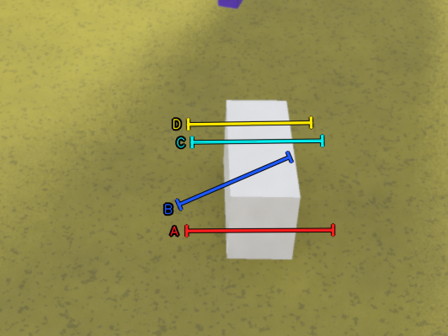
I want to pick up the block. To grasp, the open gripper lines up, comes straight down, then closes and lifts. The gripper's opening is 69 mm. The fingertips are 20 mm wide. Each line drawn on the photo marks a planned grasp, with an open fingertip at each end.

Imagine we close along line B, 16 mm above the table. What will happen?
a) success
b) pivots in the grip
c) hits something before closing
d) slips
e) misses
c
